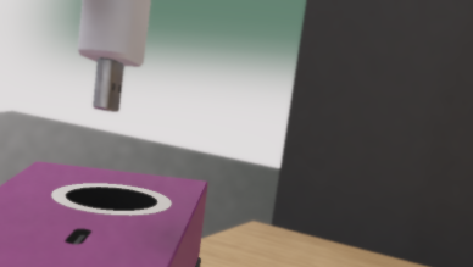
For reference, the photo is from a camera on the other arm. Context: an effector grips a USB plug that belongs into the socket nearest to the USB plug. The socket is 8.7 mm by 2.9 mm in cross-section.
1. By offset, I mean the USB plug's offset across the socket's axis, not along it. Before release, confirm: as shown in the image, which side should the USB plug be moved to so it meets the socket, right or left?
Left
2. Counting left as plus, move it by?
2.9 mm
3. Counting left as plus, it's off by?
-2.9 mm
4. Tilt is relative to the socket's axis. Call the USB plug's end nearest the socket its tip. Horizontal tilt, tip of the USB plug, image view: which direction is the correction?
Right
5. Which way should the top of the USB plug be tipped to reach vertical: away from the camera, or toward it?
toward
